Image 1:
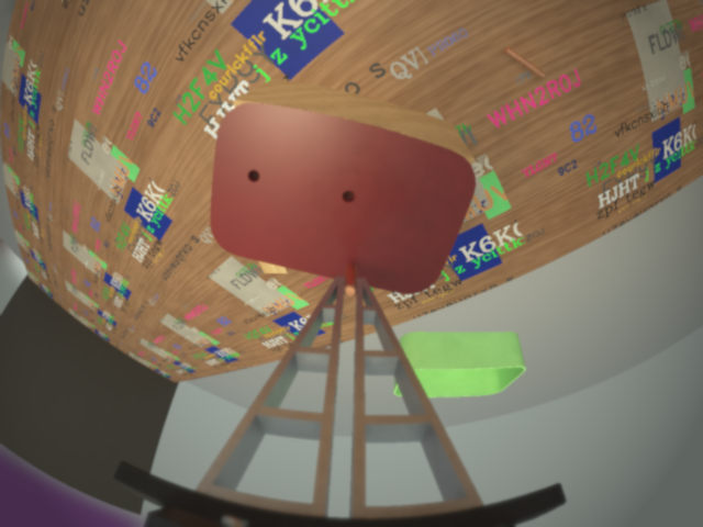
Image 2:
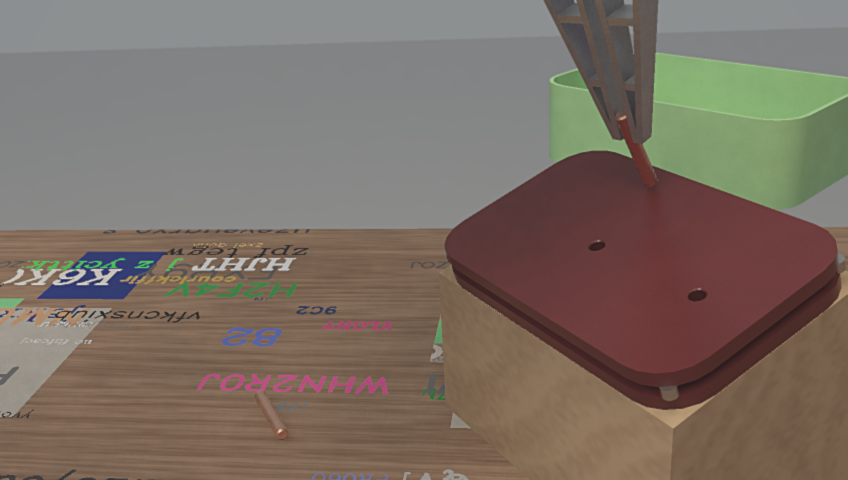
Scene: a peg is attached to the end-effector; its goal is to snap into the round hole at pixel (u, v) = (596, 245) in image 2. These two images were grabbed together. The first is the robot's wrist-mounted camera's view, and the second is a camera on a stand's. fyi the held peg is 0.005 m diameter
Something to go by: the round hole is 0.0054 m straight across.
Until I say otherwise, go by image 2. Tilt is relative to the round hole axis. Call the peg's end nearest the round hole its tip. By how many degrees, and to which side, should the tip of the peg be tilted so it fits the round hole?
8° to the left

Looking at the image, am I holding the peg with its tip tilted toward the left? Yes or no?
No

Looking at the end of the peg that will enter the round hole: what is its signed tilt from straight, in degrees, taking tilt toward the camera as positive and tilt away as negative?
-9°

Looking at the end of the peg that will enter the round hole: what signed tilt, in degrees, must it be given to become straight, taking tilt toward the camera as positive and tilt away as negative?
9°

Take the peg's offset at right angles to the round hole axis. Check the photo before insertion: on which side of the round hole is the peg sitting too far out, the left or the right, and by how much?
The right, 23 mm

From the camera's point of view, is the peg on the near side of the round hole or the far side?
The far side.
